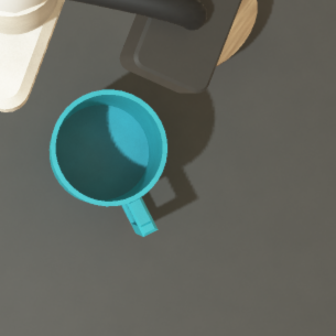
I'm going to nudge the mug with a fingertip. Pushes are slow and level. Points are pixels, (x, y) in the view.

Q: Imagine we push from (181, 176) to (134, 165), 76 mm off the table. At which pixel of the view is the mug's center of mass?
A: (107, 157)

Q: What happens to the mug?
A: It slides along with almost no turn.
